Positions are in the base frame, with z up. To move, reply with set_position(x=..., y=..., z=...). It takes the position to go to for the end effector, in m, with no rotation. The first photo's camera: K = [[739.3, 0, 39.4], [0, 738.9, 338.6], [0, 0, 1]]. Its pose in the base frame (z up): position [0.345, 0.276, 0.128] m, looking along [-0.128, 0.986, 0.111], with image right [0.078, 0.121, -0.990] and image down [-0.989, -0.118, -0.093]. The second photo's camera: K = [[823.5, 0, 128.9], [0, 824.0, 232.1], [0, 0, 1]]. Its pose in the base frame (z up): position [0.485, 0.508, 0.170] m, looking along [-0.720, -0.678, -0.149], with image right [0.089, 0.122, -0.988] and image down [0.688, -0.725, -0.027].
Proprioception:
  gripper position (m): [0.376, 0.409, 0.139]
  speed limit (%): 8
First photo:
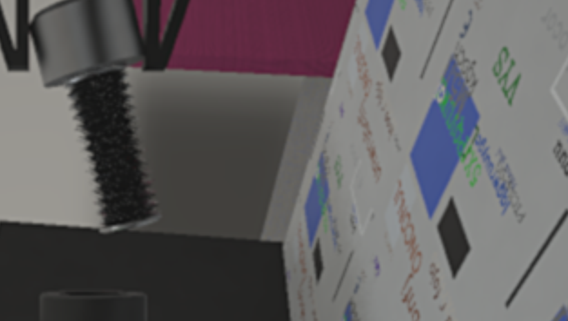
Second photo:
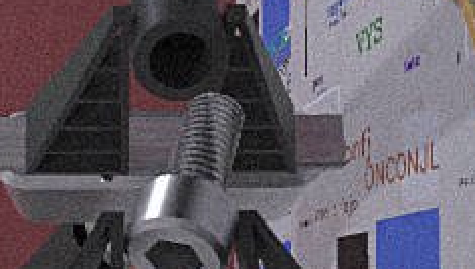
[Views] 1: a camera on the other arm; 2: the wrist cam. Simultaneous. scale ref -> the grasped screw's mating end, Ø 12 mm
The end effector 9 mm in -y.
set_position(x=0.376, y=0.400, z=0.139)
